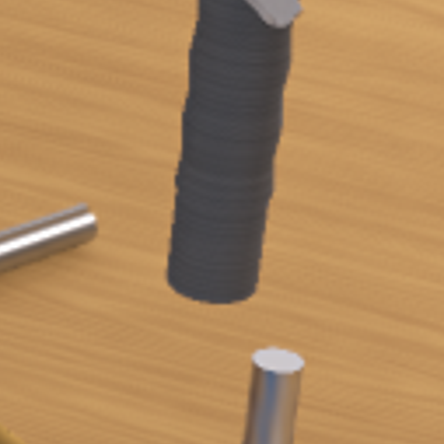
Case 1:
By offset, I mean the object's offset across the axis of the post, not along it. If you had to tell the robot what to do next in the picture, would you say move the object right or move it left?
I'd say move it right.
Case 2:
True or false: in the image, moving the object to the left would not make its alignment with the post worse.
False
